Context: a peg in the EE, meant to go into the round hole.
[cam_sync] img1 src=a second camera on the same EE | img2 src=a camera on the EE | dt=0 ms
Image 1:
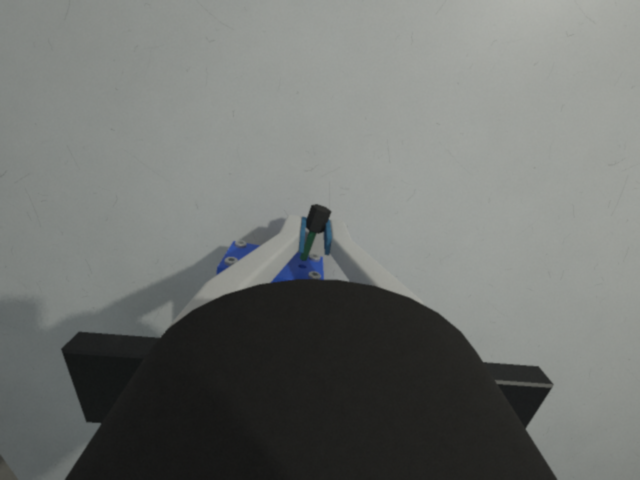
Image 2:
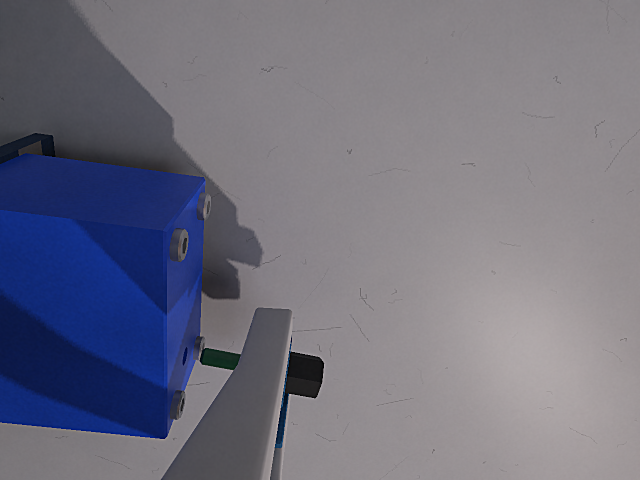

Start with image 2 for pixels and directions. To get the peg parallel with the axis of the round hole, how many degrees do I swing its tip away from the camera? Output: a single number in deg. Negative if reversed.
7
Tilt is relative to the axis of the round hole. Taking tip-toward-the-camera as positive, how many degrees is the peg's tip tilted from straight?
7 degrees
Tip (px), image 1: (302, 259)
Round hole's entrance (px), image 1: (302, 266)
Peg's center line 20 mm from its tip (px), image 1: (314, 227)
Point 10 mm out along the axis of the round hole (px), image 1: (305, 250)
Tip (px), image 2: (201, 355)
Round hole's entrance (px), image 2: (185, 356)
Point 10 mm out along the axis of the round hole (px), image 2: (224, 360)
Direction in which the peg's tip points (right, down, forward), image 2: [-0.96, -0.22, -0.15]
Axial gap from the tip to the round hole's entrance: 0.39 cm
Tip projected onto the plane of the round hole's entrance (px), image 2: (185, 353)
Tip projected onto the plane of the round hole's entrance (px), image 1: (301, 266)
